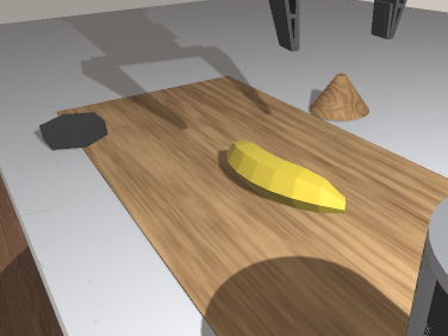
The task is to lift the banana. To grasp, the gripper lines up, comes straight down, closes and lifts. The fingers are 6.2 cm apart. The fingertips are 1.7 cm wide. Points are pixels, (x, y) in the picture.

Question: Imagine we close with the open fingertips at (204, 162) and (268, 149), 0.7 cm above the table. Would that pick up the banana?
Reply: Yes
